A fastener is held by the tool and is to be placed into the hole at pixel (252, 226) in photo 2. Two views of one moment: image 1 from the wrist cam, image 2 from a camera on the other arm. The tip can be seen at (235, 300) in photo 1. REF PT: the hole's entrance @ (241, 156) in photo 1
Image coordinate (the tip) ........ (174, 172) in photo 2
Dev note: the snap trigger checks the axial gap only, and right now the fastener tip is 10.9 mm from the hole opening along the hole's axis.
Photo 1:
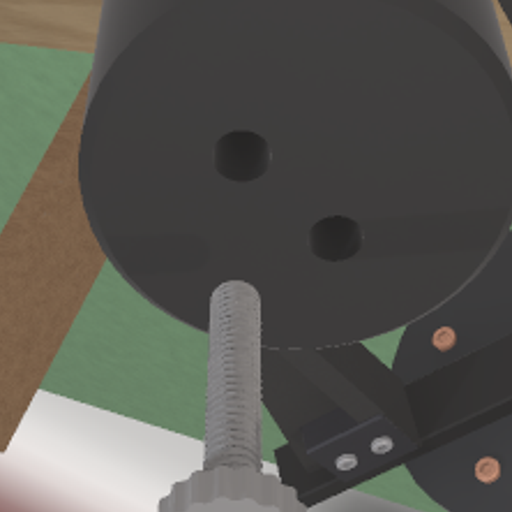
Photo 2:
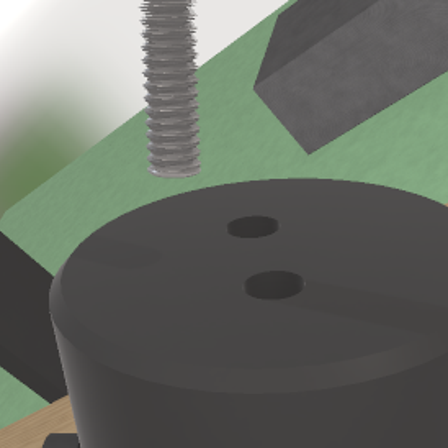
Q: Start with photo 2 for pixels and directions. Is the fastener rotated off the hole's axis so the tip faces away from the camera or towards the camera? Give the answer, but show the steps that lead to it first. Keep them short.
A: If it were straight, the fastener would be seen about 71° from end-on
It's seen about 76° from end-on
Its rear end leans 76 - 71 = 5° away from the camera, so its tip points towards the camera
Answer: towards
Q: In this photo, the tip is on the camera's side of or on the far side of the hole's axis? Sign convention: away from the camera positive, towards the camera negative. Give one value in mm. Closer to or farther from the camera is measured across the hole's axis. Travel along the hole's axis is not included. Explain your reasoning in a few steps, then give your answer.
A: Photo 2: tip at (174, 172), hole at (252, 226)
Photo 1: tip at (235, 300), hole at (241, 156)
Let g be the gap along the axis, d the offset away from photo 2's camera, and s the offset to the right in photo 2
s ≈ -8.5 mm
In photo 2 it looks 6.4 mm out along the axis: 0.92 g + 0.39 d + 0.02 s = 6.4
In photo 1 it looks 16.3 mm out along the axis: 0.56 g - 0.63 d - 0.54 s = 16.3
Solving: g = 10.9 mm, d = -8.9 mm
Answer: -8.9
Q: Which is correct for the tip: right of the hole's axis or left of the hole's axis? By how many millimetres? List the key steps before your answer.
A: Tip at (174, 172), hole at (252, 226)
Gap along the axis ≈ 10.9 mm
Pushed straight in, it lands at (185, 263)
Its miss has a component of 70.2 px left
Scale that way ≈ 8.25 px/mm
Offset = 70.2 / 8.25 = 8.5 mm
Answer: left, 8.5 mm
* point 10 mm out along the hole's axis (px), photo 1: (241, 209)
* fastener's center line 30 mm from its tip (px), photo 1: (232, 470)
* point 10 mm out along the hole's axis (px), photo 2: (247, 148)
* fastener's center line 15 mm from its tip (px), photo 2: (168, 24)
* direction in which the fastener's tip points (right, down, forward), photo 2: [-0.02, 0.89, 0.45]
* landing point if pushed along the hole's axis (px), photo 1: (236, 241)
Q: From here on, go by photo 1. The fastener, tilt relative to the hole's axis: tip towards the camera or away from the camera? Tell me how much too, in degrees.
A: away, 7°
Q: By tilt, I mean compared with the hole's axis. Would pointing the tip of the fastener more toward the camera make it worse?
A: No
